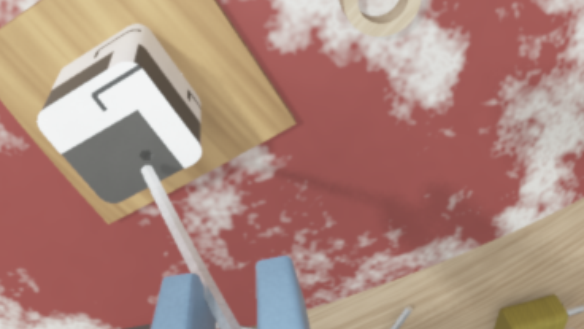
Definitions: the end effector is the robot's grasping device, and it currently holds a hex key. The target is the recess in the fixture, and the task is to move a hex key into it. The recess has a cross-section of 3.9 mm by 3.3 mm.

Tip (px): (147, 170)
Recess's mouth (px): (146, 156)
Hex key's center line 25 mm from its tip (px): (167, 210)
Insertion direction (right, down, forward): [-0.06, -0.34, 0.94]
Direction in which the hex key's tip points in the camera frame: [-0.32, -0.15, 0.93]
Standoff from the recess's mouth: 5.9 mm
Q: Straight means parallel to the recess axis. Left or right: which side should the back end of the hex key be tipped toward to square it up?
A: Left
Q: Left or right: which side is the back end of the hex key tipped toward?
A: Right
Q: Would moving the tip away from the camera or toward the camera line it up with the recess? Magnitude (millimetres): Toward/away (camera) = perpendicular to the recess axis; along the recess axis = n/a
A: 0.8 mm toward
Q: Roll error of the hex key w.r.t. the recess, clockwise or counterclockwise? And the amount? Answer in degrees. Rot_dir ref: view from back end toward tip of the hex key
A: Can't tell exactly from this view: probably between 42.0° clockwise and 6.0° clockwise. I'd look again from closer, or from another side.
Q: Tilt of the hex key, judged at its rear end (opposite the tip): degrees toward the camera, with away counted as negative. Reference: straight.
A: 12.9°
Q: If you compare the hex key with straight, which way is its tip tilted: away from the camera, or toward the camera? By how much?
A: Away from the camera, 12.9 degrees
